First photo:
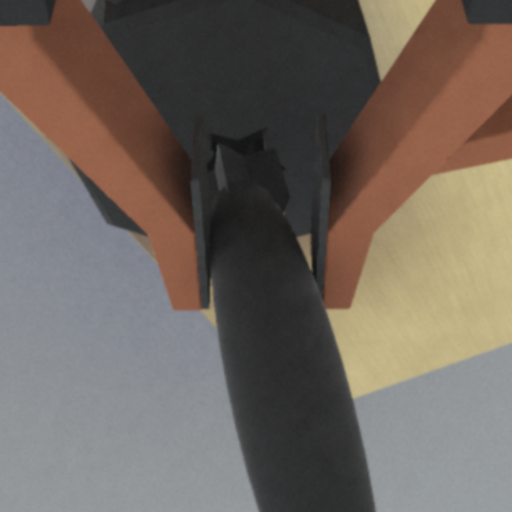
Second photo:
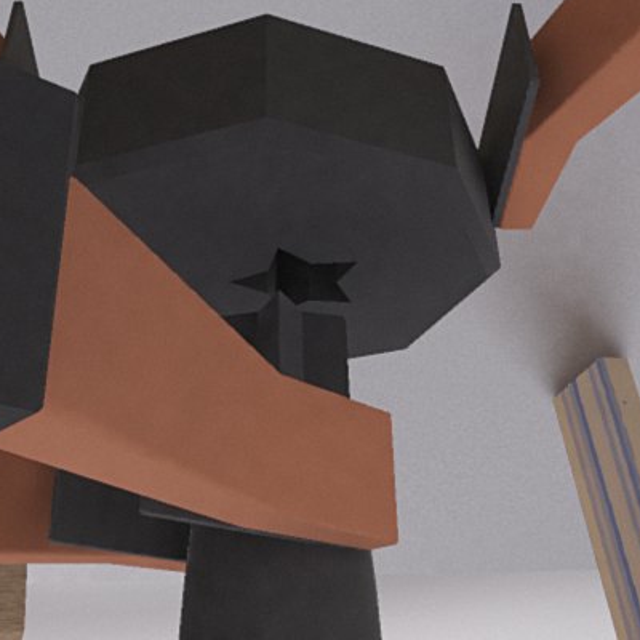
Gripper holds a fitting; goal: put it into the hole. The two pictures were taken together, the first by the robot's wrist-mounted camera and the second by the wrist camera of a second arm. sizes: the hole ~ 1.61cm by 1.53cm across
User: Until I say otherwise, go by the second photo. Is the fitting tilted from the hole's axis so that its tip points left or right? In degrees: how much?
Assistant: 0 degrees

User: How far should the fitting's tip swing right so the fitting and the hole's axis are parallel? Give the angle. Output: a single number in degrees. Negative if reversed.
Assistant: 0

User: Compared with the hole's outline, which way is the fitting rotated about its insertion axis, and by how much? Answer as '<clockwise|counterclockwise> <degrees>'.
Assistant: clockwise 16

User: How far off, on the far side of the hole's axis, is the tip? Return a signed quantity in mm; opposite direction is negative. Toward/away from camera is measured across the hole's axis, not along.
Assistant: -1.0

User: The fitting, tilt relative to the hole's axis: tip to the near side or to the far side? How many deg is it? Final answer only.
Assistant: 6 degrees to the far side

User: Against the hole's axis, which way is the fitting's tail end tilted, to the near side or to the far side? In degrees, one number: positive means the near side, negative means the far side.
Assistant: 6
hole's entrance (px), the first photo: (239, 161)
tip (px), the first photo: (237, 176)
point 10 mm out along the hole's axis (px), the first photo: (243, 201)
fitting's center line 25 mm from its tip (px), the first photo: (263, 281)
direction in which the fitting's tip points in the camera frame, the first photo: [-0.17, -0.65, 0.74]
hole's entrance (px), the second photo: (298, 282)
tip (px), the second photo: (280, 327)
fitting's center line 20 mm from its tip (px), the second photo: (280, 490)
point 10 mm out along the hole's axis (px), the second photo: (299, 357)
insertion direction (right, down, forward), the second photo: [0.01, -0.80, 0.60]
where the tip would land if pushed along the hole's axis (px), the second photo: (280, 278)
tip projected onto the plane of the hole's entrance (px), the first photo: (235, 151)
